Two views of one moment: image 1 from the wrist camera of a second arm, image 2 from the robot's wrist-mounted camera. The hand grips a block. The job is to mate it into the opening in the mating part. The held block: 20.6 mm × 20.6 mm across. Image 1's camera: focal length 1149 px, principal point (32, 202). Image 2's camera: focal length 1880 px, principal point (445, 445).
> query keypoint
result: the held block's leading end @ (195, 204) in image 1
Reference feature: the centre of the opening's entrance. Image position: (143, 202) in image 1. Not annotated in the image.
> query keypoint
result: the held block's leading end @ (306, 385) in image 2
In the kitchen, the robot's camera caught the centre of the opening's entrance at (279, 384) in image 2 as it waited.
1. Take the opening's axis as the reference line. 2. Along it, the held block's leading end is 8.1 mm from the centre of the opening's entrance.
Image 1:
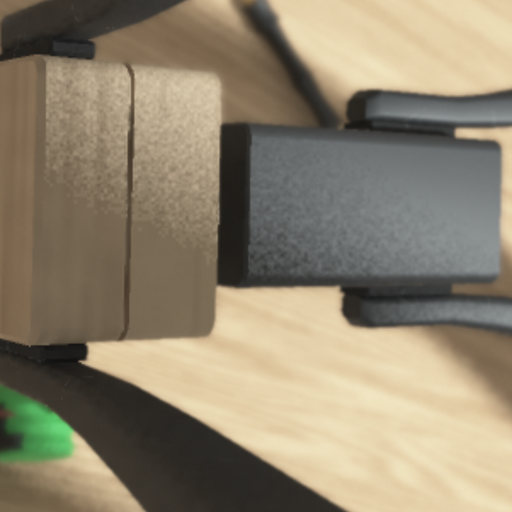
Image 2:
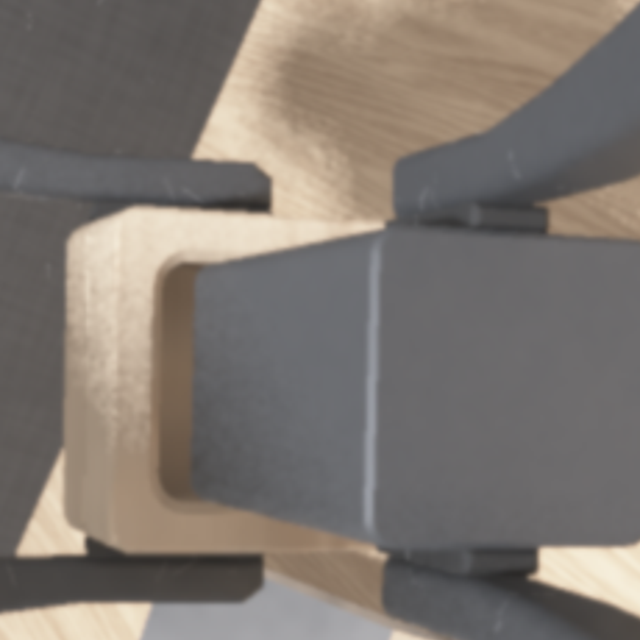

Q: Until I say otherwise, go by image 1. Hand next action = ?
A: It's lined up and straight, so push it straight in.
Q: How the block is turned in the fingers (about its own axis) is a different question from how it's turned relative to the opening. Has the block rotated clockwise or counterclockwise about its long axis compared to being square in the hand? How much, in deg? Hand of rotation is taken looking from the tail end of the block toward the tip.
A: 0 degrees
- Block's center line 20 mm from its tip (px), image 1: (312, 207)
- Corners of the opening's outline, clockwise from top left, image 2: (165, 258), (395, 270), (389, 503), (159, 503)
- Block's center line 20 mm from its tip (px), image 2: (383, 387)
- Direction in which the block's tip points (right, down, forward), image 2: [-0.37, -0.04, 0.93]
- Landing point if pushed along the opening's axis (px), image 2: (279, 384)
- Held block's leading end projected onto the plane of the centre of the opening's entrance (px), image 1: (143, 202)
